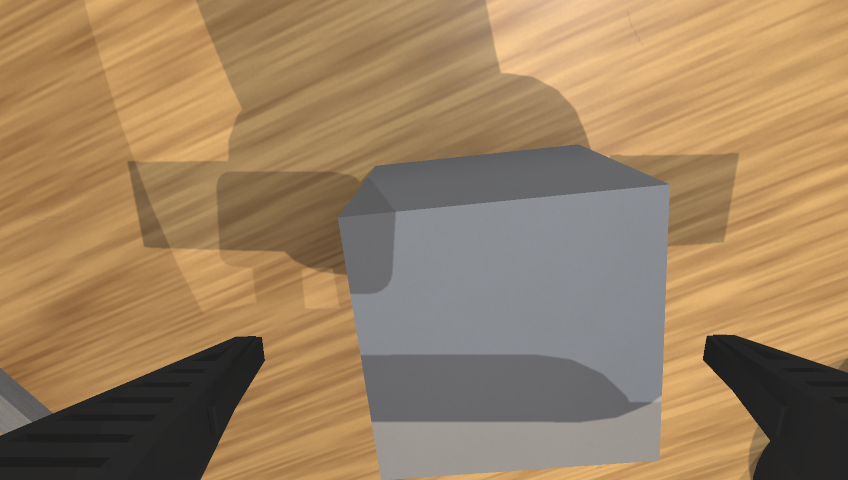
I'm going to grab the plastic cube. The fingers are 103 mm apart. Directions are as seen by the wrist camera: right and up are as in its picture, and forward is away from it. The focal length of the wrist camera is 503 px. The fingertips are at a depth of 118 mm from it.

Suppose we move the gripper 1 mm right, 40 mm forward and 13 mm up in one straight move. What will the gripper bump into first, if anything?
Nothing
